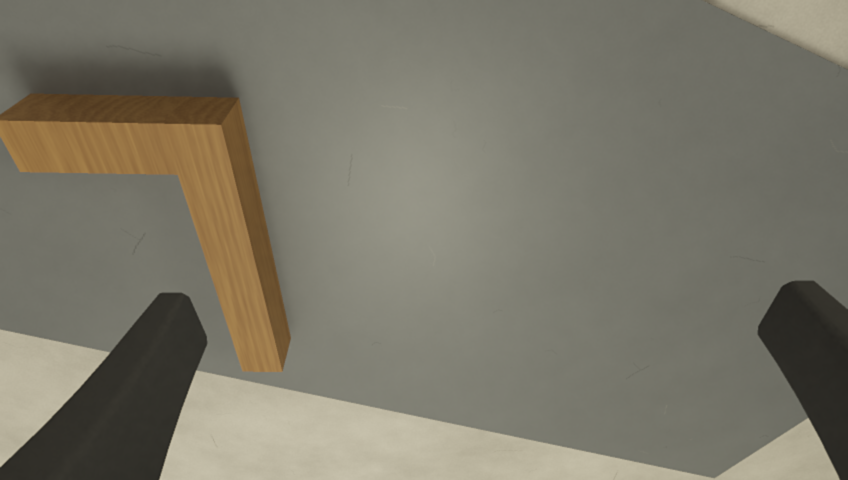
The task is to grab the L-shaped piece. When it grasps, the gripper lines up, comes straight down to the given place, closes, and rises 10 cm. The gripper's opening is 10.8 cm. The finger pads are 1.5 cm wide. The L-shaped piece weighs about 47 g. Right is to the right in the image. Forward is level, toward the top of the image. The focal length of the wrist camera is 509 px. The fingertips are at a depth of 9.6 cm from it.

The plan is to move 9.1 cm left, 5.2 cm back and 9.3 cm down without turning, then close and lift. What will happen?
It's held firmly, and lifts cleanly.

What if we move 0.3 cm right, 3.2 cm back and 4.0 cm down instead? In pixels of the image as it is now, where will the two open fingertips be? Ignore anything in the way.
(284, 286) and (657, 279)

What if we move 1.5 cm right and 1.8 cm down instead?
(296, 255) and (795, 245)

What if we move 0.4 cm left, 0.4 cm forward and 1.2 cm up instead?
(142, 356) and (790, 345)
